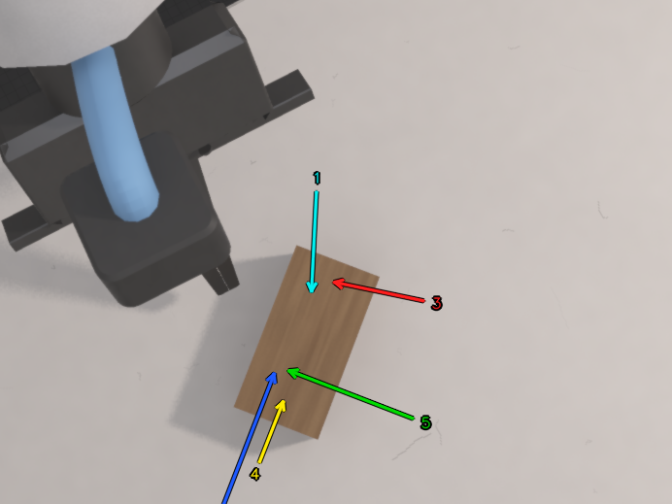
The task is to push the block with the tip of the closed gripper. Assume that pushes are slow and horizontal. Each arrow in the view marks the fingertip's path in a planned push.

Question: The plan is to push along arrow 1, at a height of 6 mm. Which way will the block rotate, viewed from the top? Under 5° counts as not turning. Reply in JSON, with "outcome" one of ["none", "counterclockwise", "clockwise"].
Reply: {"outcome": "none"}
